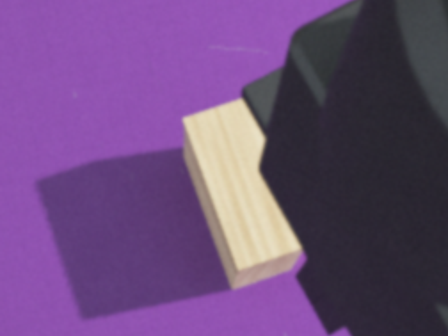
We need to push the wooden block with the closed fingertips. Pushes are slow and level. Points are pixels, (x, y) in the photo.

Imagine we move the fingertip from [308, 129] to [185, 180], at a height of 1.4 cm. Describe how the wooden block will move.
It slides, and turns counterclockwise by about 55° (seen from above).
